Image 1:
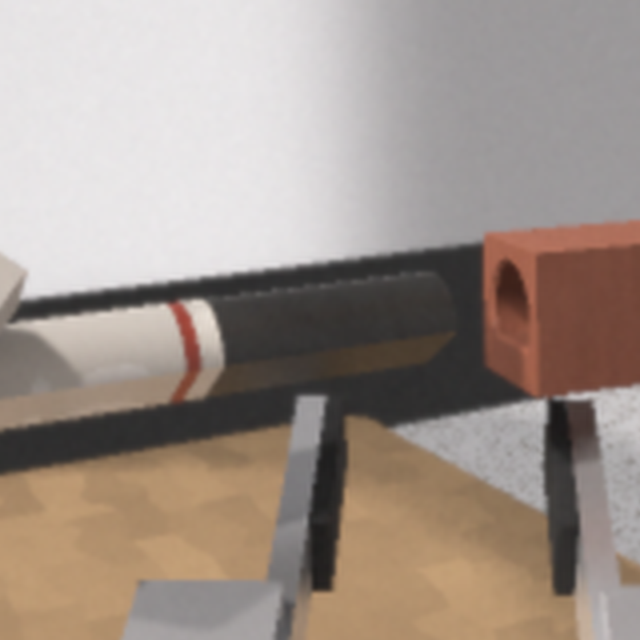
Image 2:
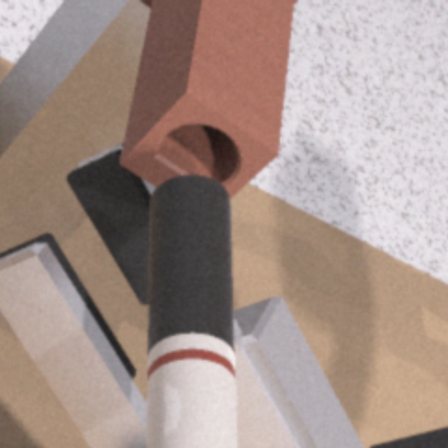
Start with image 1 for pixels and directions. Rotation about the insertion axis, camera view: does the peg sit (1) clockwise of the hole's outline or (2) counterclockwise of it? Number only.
2
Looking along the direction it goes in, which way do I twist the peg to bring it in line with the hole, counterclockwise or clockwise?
Twist it 33.2° clockwise.
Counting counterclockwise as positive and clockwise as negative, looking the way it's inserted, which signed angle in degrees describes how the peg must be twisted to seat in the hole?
-33.2°
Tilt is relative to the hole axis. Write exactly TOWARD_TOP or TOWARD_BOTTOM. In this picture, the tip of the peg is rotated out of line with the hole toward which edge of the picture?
TOWARD_TOP
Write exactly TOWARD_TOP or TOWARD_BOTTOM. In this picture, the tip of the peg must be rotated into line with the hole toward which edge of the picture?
TOWARD_BOTTOM
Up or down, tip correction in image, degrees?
Down 2.0°
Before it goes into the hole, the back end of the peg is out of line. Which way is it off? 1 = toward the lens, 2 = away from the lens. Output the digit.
1
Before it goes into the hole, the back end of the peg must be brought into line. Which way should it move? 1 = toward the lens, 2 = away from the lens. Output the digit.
2
